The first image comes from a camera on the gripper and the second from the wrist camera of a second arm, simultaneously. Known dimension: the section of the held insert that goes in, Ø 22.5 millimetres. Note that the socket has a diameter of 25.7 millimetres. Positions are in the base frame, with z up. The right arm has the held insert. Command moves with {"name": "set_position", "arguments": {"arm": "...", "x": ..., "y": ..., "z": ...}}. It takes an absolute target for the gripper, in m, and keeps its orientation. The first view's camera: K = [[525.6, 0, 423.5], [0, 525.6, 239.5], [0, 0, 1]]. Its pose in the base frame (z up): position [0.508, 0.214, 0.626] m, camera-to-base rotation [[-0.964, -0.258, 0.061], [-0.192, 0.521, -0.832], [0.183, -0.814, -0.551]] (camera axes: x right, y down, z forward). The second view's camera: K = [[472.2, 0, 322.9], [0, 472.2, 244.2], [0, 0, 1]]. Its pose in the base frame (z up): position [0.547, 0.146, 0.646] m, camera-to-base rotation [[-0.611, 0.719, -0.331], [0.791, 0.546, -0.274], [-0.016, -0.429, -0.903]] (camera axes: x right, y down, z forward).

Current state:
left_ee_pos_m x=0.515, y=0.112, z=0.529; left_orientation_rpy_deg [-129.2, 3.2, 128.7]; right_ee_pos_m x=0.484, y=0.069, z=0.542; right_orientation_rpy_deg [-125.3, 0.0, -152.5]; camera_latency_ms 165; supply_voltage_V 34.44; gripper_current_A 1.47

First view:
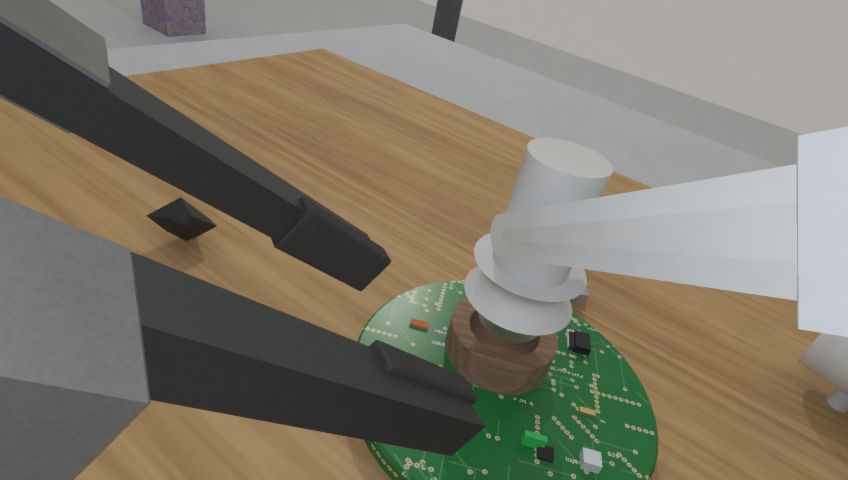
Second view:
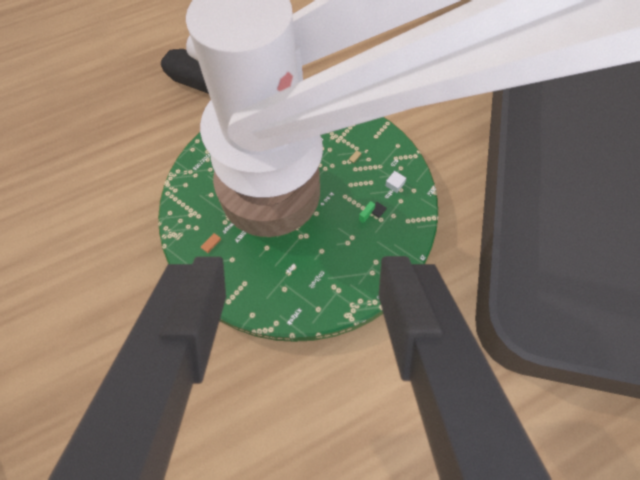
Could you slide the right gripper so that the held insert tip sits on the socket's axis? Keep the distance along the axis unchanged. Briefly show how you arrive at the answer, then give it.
Now at x=0.484, y=0.069, z=0.542
Move by x=0.000, y=-0.003, z=0.000
x: 0.484 + 0.000 = 0.484
y: 0.069 - 0.003 = 0.066
z: 0.542 + 0.000 = 0.542
Final answer: {"name": "set_position", "arguments": {"arm": "right", "x": 0.484, "y": 0.066, "z": 0.542}}
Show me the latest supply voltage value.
34.44 V
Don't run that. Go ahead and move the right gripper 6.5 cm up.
{"name": "set_position", "arguments": {"arm": "right", "x": 0.484, "y": 0.069, "z": 0.607}}
